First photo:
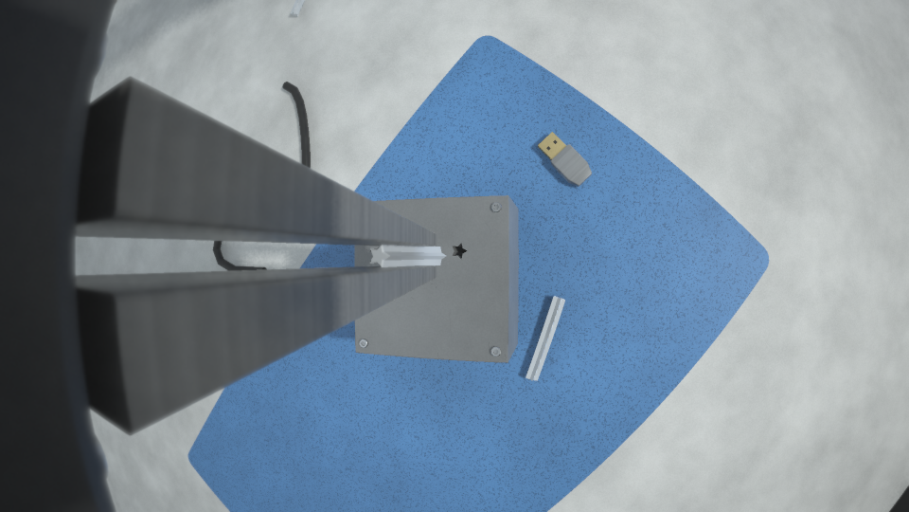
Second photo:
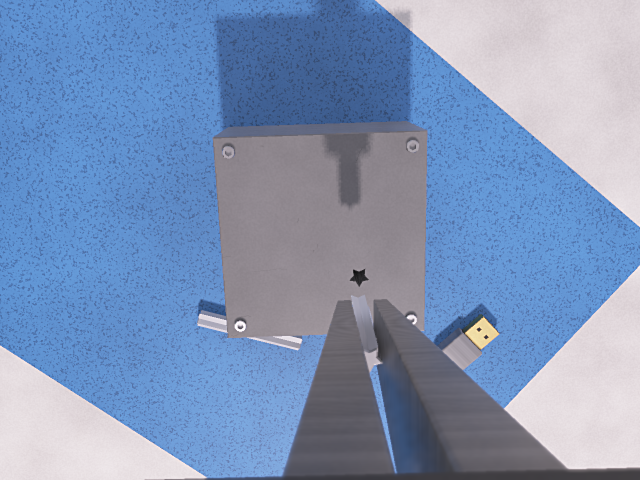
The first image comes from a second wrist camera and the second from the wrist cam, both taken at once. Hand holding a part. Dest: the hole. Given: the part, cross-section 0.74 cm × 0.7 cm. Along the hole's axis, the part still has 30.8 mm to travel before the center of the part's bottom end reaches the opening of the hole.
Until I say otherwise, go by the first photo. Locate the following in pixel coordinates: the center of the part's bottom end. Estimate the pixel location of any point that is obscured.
[437, 255]
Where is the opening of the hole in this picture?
[458, 250]
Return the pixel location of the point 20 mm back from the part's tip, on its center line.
[417, 255]
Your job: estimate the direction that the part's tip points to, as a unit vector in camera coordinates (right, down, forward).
[0.31, 0.00, 0.95]
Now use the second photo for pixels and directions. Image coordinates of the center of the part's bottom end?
[357, 303]
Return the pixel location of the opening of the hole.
[359, 277]
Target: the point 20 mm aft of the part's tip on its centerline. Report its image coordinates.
[361, 322]
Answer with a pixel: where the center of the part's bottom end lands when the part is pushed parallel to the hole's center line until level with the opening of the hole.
[351, 274]
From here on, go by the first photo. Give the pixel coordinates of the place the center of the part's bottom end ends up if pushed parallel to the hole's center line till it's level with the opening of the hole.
[456, 257]
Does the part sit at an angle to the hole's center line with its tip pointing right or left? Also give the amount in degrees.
4° right
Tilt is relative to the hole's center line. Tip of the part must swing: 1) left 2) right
1
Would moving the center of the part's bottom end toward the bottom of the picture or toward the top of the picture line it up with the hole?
Up
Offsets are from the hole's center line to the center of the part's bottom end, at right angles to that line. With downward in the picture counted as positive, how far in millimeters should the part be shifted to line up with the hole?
-2.9 mm
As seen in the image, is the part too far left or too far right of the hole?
Too far left
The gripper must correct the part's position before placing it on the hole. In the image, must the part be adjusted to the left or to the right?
To the right
